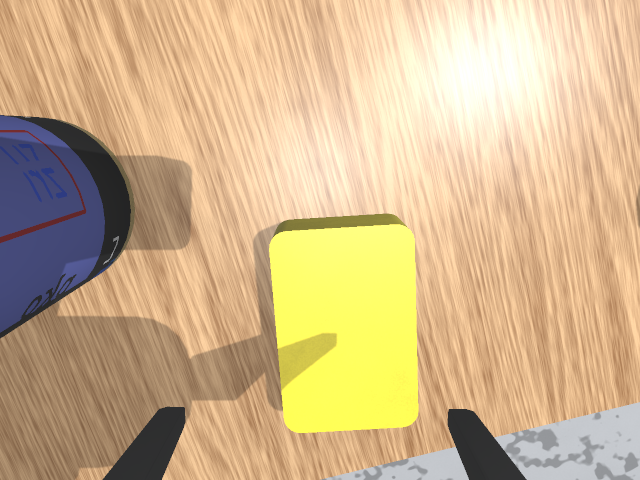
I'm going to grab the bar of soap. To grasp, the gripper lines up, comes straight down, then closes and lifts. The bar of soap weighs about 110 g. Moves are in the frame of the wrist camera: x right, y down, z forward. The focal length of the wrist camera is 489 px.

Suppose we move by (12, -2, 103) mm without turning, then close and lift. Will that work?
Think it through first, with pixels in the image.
Open fingertips: (273, 328) and (414, 329)
Their height above the table: 5 mm
Way in: clear.
The fingers overlap it by 21 mm from their tips.
Width at the pads: 57 mm
Once gripped, the pads press on it head-on.
Weight: about 110 g
Center of mass: (344, 321), 7 mm horizontally from the middle of where it's gripped
The pads can hold that.
Answer: Yes
